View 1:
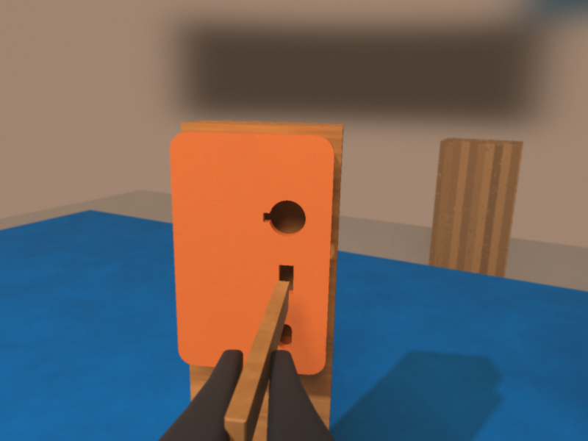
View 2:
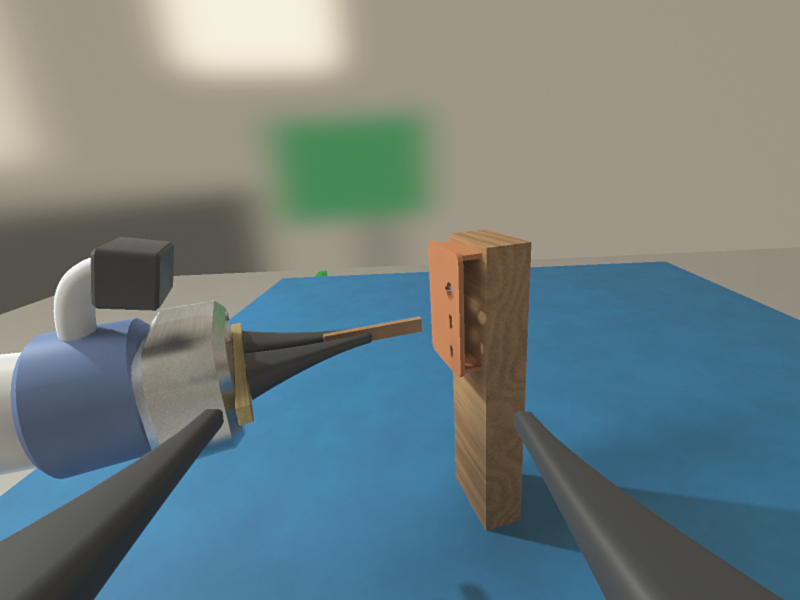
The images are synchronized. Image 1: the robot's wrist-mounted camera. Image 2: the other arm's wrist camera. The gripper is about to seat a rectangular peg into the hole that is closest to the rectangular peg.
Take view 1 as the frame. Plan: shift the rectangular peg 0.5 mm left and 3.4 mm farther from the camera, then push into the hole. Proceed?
Yes. It's already straight, so go ahead.
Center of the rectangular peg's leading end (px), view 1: [282, 294]
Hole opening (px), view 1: [286, 279]
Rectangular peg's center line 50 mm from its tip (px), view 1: [245, 408]
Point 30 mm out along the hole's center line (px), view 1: [271, 320]
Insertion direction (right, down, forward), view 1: [0.11, -0.24, 0.97]
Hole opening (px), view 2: [450, 322]
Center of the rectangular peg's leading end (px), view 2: [421, 323]
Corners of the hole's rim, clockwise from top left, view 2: [449, 314], [452, 316], [452, 331], [449, 328]
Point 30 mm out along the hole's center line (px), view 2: [404, 330]
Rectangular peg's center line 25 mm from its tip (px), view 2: [381, 331]
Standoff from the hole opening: 19.7 mm
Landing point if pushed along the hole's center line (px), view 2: [451, 318]
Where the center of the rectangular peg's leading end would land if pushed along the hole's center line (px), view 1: [290, 270]
